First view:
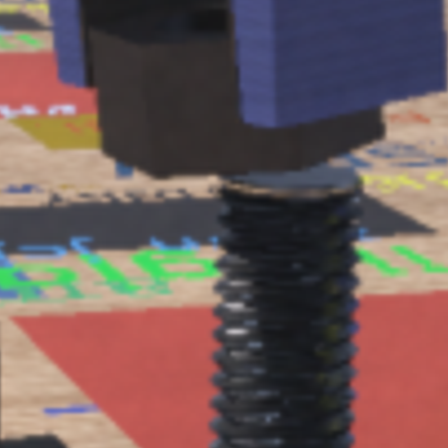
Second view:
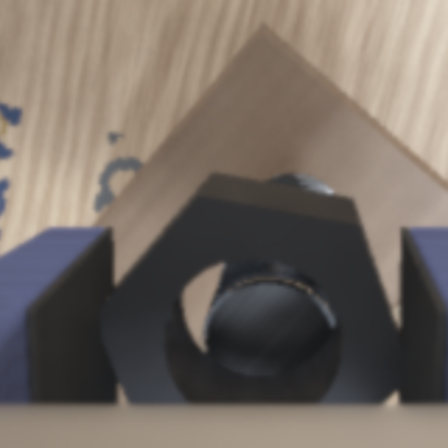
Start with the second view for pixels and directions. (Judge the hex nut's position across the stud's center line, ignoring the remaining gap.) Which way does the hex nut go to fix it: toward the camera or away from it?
Away from the camera, 6 mm.
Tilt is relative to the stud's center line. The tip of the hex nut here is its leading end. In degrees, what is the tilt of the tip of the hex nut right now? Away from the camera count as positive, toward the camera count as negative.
+7°
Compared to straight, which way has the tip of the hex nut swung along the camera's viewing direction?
Away from the camera
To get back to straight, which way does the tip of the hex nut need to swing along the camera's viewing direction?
Toward the camera
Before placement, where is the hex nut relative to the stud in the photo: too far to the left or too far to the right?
It's too far to the left.
